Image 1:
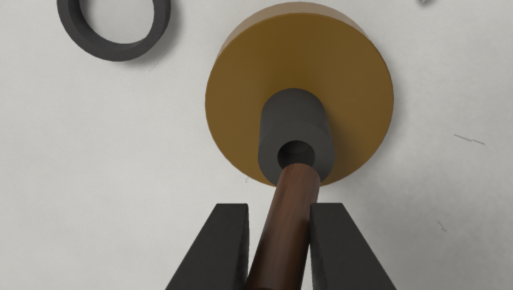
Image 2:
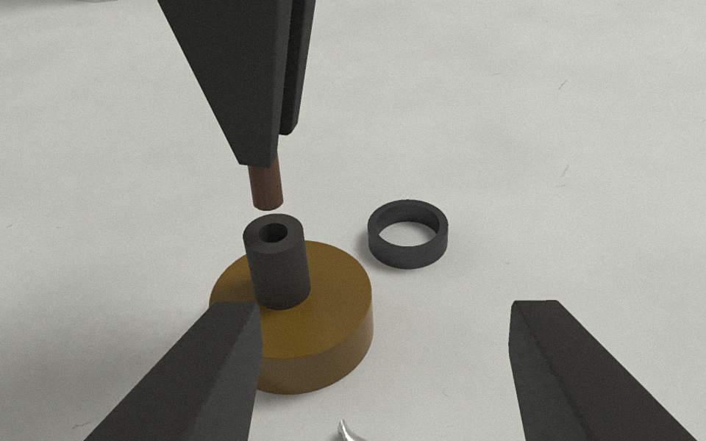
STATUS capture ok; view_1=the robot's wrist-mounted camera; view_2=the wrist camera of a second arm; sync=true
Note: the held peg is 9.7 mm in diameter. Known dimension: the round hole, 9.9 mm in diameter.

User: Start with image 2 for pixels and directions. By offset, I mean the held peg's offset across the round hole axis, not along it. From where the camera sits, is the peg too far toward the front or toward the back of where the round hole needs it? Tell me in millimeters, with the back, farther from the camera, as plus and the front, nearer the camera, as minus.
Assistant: -0.7 mm

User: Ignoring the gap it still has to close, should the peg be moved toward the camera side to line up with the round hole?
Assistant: No

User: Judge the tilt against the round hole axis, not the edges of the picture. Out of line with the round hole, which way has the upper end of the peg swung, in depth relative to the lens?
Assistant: Away from the lens

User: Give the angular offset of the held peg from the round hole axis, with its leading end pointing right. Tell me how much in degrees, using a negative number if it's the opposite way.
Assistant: -2
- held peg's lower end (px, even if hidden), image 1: [300, 179]
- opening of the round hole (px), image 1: [296, 157]
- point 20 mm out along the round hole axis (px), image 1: [299, 197]
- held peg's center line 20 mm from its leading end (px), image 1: [287, 230]
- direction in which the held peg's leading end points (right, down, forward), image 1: [0.21, -0.47, 0.86]
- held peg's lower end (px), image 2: [268, 204]
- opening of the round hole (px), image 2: [273, 232]
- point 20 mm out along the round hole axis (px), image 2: [264, 184]
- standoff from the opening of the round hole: 0.0124 m
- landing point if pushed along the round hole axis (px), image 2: [273, 234]
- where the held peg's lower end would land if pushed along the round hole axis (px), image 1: [298, 156]

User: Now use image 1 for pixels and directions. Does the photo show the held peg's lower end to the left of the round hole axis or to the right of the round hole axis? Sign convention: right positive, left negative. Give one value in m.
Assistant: 0.0006

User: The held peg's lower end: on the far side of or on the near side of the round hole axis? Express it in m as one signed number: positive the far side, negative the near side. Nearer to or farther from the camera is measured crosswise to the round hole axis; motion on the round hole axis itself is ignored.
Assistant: -0.0004

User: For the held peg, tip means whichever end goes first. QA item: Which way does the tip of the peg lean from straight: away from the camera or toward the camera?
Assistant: The tip leans 2° toward the camera.
